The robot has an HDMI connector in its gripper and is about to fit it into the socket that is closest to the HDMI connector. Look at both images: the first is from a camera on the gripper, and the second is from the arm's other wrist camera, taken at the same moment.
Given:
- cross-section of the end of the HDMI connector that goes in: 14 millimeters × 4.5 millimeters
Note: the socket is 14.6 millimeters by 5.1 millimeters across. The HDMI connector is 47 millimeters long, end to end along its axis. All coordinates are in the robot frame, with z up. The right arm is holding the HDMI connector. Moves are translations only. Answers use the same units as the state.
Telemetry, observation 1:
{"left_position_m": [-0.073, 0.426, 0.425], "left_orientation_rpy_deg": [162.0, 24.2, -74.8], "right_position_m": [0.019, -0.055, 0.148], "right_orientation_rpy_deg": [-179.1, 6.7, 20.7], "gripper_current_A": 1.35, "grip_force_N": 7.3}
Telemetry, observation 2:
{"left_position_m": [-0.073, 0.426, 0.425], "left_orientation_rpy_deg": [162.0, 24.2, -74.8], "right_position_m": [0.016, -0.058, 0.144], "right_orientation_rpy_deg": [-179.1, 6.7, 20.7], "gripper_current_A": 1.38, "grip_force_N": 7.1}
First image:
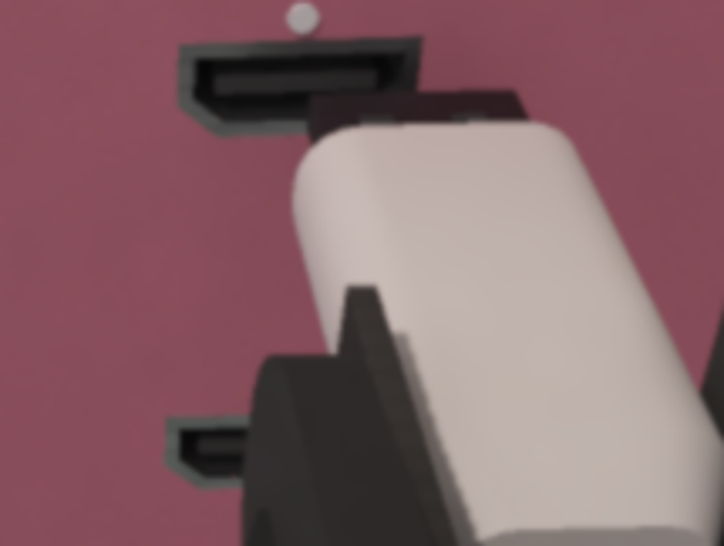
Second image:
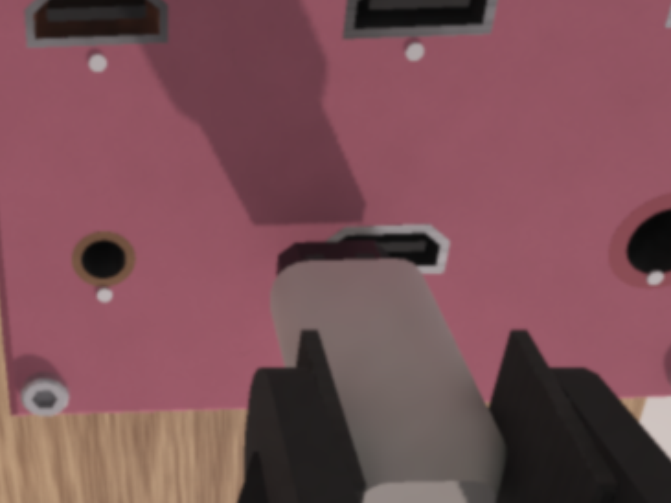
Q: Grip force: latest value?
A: 7.1 N
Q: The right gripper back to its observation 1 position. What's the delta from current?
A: [0.003, 0.003, 0.004]
